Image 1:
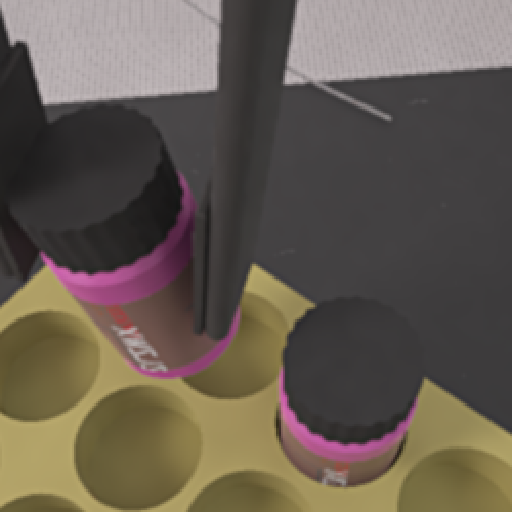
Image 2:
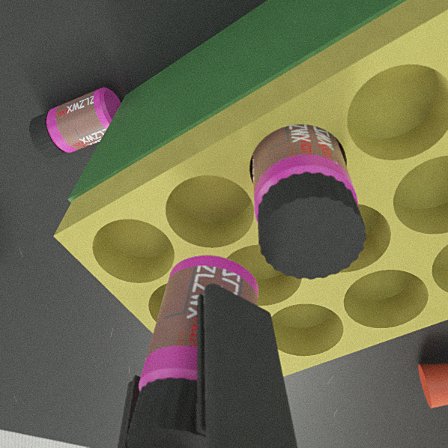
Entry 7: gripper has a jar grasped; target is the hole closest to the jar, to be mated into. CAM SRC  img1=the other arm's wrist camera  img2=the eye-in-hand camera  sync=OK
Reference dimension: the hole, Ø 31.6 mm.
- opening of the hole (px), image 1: (230, 342)
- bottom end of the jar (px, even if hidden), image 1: (179, 324)
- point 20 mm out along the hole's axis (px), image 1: (223, 305)
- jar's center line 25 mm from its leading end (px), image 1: (140, 261)
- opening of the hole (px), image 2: (209, 213)
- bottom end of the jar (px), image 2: (214, 280)
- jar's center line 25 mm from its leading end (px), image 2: (201, 350)
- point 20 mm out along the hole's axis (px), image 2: (205, 250)
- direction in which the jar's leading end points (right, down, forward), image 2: [0.17, -0.63, 0.75]
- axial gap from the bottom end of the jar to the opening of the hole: 22.2 mm
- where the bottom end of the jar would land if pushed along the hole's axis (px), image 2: (217, 238)
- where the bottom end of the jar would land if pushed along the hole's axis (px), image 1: (191, 364)
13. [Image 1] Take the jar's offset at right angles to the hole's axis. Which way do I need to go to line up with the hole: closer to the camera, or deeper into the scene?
Deeper into the scene.
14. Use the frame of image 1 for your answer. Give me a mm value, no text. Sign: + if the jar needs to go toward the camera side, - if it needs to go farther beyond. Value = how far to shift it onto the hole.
-3.4
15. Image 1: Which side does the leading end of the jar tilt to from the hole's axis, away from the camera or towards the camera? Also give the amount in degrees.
5 deg towards
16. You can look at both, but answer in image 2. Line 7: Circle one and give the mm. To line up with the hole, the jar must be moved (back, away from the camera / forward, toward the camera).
Forward, toward the camera, 10.9 mm
